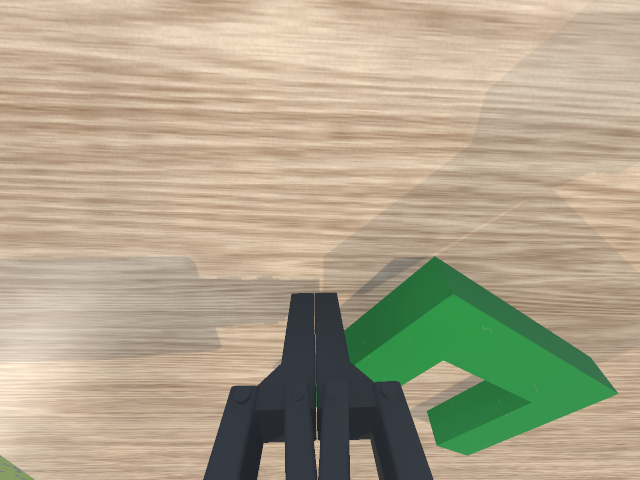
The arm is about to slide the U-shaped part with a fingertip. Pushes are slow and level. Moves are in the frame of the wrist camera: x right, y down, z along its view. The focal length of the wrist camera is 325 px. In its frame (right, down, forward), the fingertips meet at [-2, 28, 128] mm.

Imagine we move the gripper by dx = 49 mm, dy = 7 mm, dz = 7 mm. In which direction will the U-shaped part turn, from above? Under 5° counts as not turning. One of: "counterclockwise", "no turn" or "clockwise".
clockwise

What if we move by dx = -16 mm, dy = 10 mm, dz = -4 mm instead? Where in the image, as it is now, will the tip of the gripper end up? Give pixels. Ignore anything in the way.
[272, 339]

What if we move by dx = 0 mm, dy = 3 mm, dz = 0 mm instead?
[314, 319]
